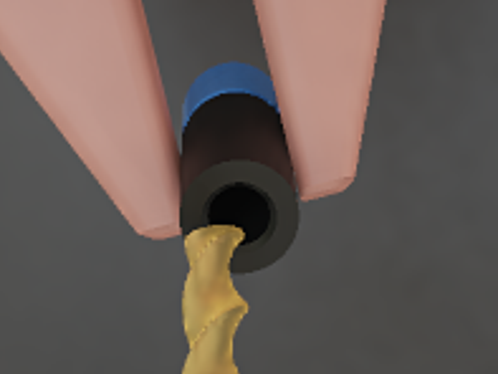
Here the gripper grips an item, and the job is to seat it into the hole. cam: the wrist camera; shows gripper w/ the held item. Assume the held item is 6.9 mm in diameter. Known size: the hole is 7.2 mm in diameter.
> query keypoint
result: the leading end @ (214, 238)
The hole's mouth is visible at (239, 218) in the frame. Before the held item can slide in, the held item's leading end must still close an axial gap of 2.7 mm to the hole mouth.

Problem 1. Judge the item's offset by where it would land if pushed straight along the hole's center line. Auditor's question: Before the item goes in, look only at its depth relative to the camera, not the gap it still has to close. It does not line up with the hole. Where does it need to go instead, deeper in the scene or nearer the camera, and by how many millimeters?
Nearer the camera, 1.1 mm
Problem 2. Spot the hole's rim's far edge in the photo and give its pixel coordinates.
(240, 247)
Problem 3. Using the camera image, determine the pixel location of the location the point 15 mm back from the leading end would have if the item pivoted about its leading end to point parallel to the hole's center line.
(215, 300)
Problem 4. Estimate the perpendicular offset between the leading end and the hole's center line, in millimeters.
3.1 mm
